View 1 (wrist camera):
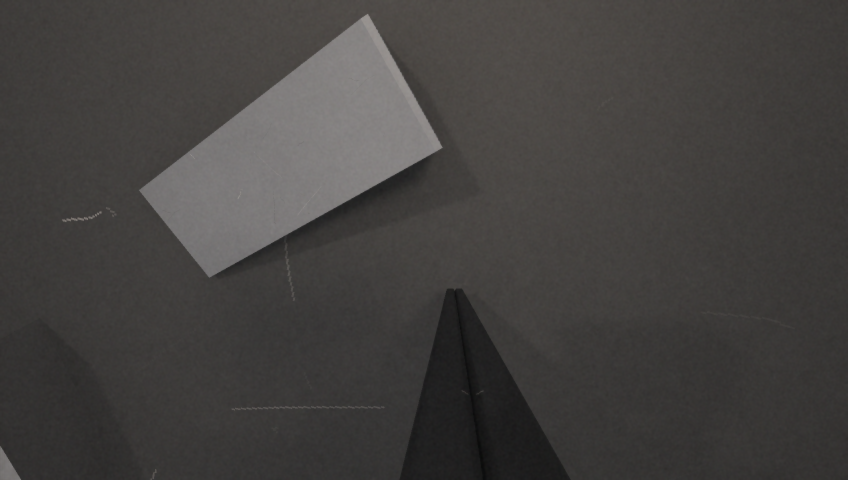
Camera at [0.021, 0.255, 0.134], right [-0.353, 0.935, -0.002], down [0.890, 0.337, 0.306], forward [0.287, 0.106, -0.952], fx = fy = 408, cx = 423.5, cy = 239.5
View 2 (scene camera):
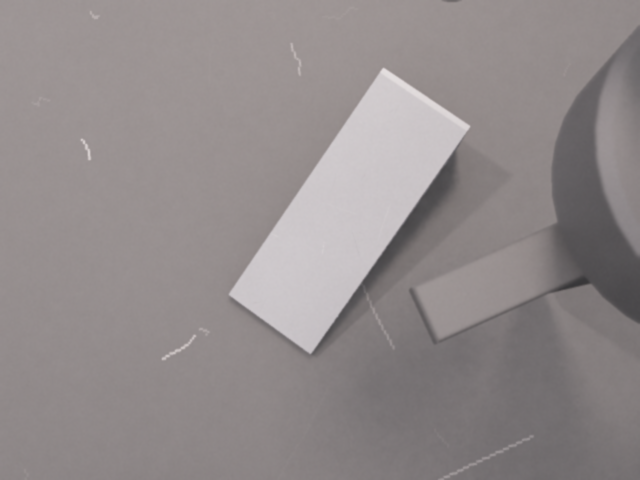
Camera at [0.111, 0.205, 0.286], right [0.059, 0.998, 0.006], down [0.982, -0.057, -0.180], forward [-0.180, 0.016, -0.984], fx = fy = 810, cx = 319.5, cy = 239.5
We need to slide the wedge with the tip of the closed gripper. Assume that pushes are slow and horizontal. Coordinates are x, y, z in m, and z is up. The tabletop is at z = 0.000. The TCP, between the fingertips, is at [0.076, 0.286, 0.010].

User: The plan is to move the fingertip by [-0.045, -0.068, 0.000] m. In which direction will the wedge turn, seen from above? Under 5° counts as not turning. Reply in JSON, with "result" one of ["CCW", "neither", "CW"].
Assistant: {"result": "CCW"}
